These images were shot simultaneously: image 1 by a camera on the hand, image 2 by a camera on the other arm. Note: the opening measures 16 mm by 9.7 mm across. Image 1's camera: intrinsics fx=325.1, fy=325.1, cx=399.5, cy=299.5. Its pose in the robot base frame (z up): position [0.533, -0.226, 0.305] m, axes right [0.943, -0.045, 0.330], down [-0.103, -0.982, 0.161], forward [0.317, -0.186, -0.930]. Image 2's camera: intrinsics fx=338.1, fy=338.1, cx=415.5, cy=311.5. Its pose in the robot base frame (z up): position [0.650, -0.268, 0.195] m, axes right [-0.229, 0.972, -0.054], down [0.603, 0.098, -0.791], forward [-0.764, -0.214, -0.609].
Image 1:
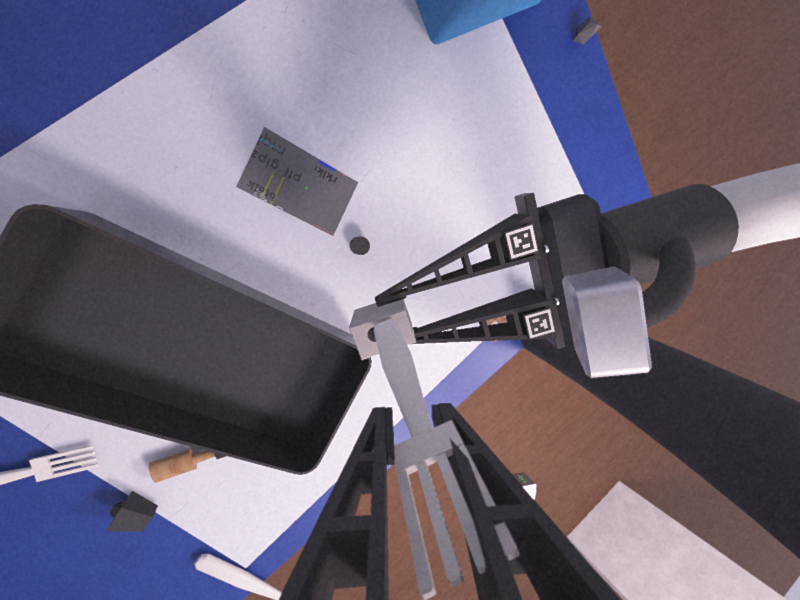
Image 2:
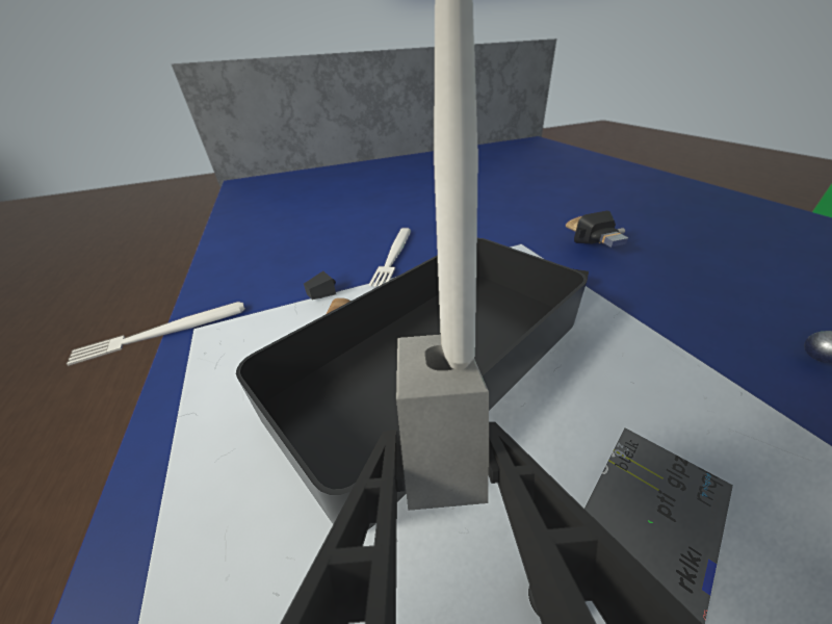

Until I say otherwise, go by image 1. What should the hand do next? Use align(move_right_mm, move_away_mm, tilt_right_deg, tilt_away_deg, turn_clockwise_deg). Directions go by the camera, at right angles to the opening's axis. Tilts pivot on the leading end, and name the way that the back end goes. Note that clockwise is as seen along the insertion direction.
align(-2.5, 5.0, -6, 2, 2)
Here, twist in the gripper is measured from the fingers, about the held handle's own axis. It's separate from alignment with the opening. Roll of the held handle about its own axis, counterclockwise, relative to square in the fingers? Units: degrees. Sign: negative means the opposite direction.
18.8
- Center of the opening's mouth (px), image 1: x=380, y=332
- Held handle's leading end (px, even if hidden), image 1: x=384, y=325
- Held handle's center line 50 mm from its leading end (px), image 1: x=396, y=360
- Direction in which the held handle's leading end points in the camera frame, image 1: [-0.15, -0.23, 0.96]
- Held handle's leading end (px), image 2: x=457, y=360
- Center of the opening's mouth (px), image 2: x=442, y=357
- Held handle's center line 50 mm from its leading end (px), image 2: x=454, y=163
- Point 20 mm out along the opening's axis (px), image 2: x=438, y=290
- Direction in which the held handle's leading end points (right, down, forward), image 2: [0.06, 0.89, 0.44]
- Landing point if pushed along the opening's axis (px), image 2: x=457, y=362
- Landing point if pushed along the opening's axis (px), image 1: x=384, y=325
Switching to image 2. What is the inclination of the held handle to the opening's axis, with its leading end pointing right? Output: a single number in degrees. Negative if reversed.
-0.8
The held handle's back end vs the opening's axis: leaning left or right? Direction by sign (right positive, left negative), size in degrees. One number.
0.8
